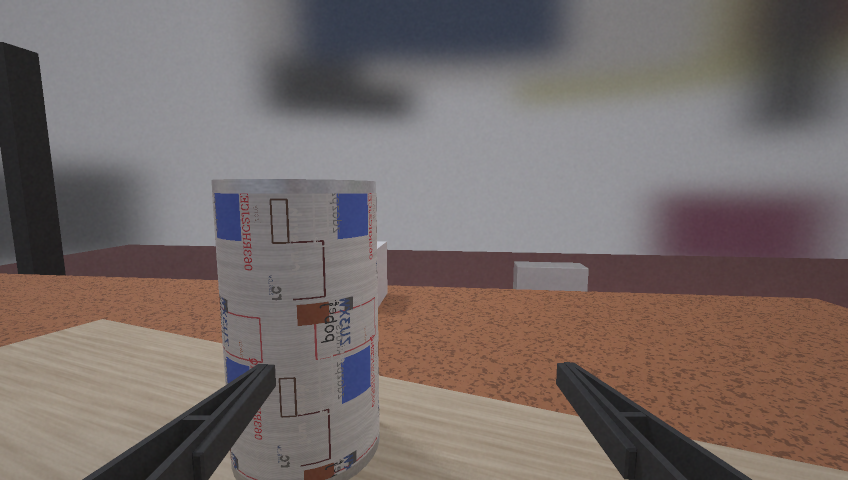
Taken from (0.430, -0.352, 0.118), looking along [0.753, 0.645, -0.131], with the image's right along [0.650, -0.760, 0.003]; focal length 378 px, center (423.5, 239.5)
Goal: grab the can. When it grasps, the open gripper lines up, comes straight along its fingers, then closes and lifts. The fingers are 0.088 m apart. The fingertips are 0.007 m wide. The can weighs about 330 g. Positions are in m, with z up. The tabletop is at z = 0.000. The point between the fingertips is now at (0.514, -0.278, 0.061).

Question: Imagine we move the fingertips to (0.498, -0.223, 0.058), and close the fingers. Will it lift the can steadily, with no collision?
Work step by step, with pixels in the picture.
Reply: Open fingertips: (162, 351) and (397, 349)
Their height above the table: 0.058 m
Way in: clear.
The fingers overlap it by 0.004 m from their tips.
They meet a corner or a slope.
That's too steep for friction to hold.
Answer: No
